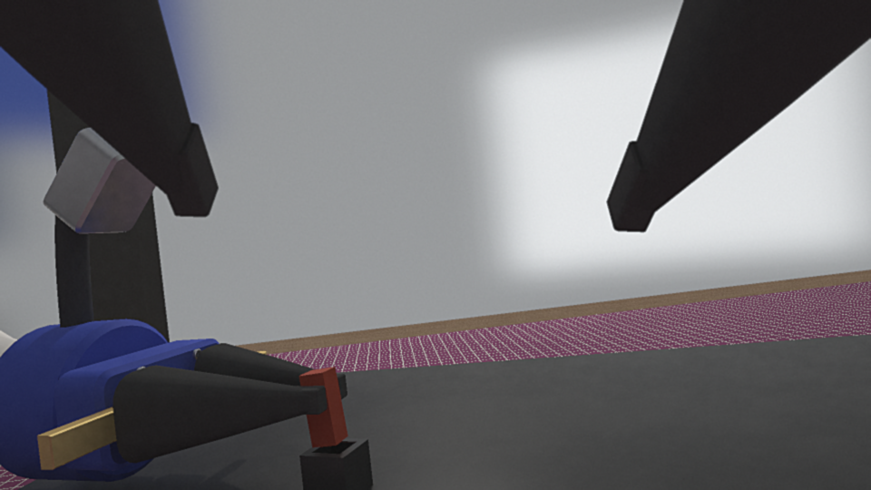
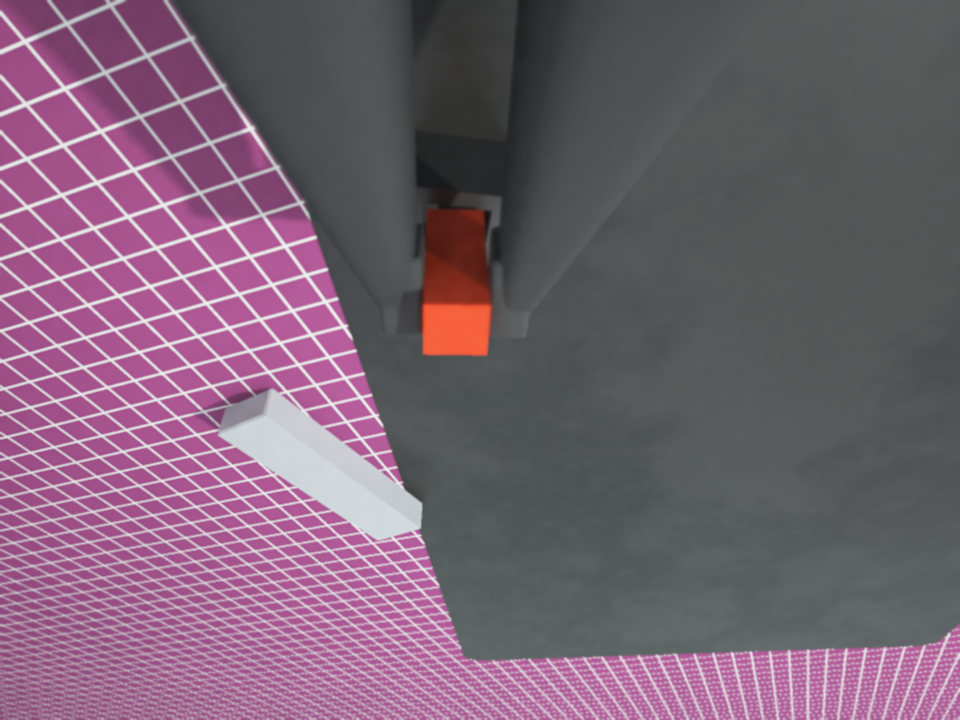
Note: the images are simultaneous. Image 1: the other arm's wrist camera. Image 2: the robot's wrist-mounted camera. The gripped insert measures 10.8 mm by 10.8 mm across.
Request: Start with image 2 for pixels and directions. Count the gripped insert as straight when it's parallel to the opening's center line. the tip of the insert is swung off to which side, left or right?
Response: left
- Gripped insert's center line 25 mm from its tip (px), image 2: (455, 315)
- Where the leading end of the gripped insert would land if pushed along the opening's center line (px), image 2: (454, 227)
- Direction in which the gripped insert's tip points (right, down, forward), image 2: [-0.04, -0.69, 0.73]
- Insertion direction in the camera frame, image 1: [0.11, 0.99, 0.02]
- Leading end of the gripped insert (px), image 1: (330, 441)
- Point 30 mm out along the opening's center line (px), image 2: (449, 345)
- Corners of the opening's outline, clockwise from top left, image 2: (426, 204), (489, 212), (480, 260), (420, 253)
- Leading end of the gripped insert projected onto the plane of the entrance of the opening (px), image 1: (331, 446)
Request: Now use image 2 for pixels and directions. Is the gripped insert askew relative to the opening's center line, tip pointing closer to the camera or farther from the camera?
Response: Farther
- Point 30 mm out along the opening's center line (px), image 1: (326, 373)
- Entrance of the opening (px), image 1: (334, 447)
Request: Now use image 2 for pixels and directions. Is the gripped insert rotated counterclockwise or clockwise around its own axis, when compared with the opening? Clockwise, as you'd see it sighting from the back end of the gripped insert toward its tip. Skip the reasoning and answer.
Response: Counterclockwise
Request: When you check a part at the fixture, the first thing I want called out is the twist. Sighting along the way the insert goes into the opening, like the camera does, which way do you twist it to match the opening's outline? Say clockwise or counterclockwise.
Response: clockwise
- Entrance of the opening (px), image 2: (454, 233)
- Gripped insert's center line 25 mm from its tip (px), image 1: (319, 380)
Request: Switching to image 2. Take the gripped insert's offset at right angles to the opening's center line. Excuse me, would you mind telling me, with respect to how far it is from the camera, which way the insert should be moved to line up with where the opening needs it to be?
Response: Farther from the camera
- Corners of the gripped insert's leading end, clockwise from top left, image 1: (312, 447), (325, 438), (348, 436), (336, 445)
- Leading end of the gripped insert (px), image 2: (454, 233)
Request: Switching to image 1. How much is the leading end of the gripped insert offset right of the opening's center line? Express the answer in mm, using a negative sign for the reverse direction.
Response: -1.4
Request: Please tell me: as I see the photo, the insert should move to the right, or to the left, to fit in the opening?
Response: To the right
